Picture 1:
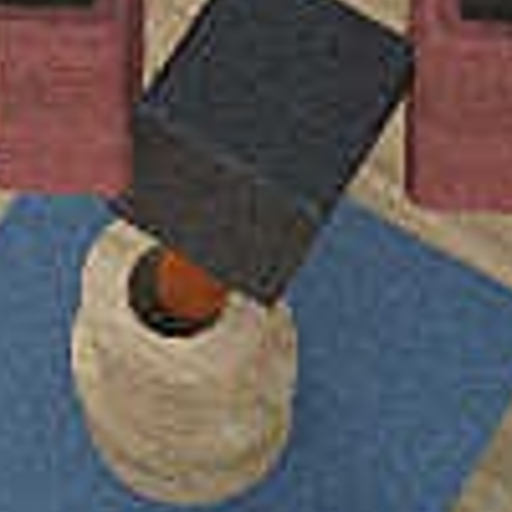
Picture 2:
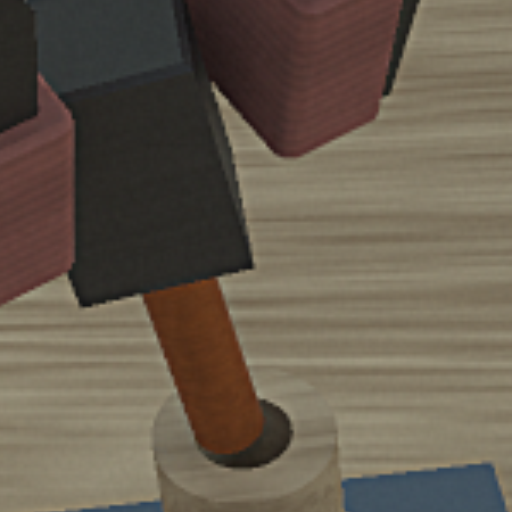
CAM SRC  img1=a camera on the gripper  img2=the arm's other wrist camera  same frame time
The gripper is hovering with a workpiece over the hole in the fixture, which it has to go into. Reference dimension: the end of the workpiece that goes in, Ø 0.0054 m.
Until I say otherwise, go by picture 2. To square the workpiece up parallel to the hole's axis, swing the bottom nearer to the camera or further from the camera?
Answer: Nearer
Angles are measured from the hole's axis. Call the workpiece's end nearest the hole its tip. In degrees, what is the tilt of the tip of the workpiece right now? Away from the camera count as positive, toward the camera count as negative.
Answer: +4°
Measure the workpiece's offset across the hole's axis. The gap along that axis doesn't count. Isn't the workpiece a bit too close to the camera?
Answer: Yes
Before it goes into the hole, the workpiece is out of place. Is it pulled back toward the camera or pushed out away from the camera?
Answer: Pulled back
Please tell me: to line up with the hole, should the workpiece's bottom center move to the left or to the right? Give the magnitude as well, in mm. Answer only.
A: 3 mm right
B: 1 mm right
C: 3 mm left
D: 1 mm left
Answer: B
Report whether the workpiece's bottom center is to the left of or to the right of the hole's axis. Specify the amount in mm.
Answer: Left, 1 mm
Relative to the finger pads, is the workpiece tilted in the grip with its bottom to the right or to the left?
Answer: Right
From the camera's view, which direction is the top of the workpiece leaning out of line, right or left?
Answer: Left
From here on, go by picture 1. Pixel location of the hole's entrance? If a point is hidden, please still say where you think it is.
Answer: (177, 289)
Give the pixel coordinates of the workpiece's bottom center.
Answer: (194, 282)
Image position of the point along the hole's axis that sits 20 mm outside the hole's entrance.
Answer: (168, 194)
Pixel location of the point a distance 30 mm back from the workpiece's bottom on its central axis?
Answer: (259, 134)
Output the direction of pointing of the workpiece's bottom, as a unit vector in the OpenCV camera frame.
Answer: [-0.06, 0.37, 0.93]
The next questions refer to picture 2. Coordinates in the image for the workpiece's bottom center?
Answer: (228, 424)
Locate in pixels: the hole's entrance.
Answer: (243, 432)
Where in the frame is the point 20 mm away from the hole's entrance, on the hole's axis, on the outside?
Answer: (217, 232)
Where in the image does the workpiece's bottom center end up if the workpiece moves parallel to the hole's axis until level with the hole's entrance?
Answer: (230, 439)
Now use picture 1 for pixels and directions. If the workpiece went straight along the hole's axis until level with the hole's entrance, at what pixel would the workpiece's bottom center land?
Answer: (194, 289)
